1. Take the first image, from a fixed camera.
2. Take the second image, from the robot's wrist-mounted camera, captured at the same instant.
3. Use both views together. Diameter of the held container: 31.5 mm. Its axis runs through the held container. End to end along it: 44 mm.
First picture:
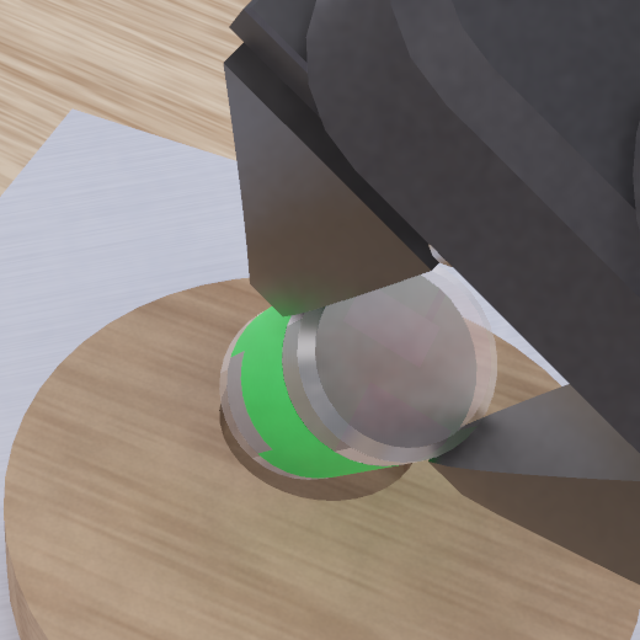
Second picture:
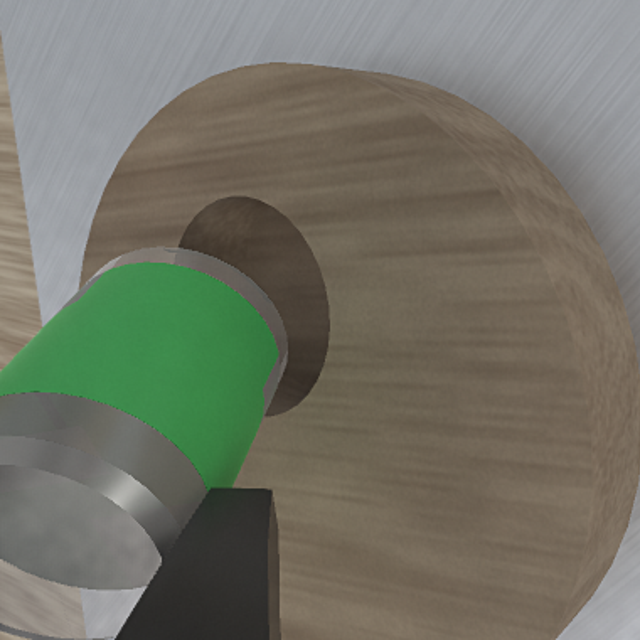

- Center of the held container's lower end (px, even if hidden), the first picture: [301, 391]
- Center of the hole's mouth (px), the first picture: [319, 419]
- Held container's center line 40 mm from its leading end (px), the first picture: [392, 359]
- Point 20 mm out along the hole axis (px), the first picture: [334, 345]
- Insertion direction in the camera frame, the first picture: [0.01, 0.68, 0.74]
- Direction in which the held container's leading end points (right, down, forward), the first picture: [-0.17, 0.16, 0.97]
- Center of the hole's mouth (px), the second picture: [245, 307]
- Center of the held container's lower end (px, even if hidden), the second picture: [190, 329]
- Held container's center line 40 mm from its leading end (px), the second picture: [56, 528]
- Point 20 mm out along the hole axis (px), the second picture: [133, 332]
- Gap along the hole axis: 8.0 mm
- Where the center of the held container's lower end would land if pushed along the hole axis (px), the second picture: [231, 320]
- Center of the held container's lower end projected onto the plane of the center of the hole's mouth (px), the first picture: [296, 420]
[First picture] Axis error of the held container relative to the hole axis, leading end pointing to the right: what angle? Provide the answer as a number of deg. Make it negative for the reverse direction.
-18
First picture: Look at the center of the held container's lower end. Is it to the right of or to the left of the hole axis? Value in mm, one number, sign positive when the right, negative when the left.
-4.1
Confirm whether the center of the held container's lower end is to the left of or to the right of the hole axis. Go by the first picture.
Left
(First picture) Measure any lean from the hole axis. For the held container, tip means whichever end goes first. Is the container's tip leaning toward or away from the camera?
It's leaning away from the camera.
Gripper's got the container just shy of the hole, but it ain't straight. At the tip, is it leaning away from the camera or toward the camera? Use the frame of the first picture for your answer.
Away
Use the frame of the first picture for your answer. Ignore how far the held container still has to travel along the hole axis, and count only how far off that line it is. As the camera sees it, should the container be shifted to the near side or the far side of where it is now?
the far side
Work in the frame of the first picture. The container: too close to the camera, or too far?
Too close
